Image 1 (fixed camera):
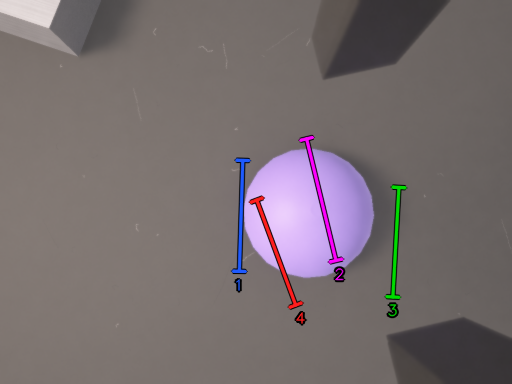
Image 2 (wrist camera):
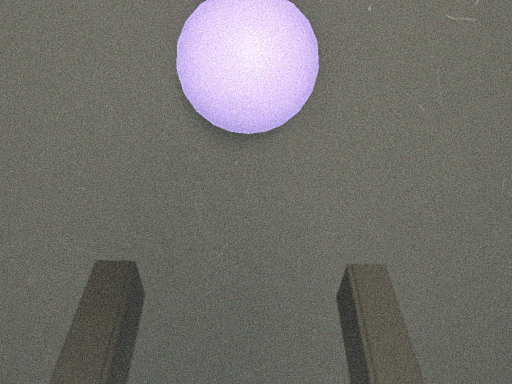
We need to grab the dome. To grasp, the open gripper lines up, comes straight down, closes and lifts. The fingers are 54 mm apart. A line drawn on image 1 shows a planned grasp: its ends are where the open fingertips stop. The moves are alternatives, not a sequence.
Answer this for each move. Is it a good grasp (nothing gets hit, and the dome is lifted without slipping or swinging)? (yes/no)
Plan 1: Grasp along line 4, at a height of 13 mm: no
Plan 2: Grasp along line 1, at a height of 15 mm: no
